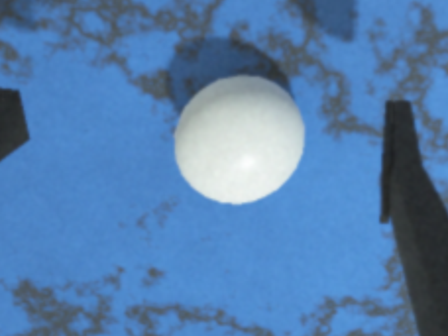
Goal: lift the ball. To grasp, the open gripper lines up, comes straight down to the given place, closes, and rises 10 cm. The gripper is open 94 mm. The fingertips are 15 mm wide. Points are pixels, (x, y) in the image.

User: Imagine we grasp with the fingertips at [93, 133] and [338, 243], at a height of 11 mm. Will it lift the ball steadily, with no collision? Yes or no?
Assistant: No
